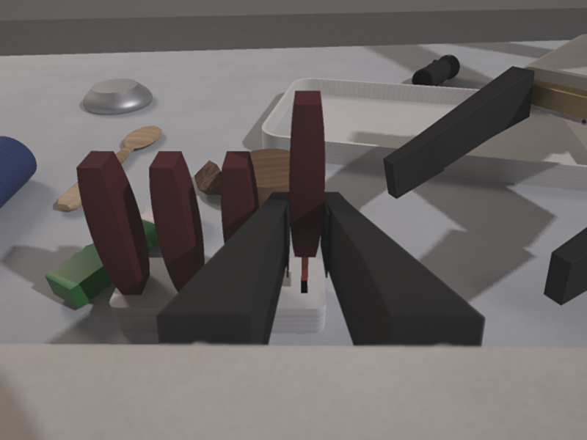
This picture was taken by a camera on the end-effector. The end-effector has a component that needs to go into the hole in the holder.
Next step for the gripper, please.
It's lined up and straight, so push it straight in.
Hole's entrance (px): (304, 285)
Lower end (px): (304, 273)
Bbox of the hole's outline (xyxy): [300, 277, 307, 293]
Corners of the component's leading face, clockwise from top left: (301, 266), (307, 266), (307, 280), (301, 280)
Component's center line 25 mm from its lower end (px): (305, 228)
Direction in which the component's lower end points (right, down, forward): [0.00, 0.80, 0.60]
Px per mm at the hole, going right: 2.2
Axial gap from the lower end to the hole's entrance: 7 mm
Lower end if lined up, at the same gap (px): (304, 273)
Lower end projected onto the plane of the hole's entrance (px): (304, 285)
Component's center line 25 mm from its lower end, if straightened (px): (305, 228)
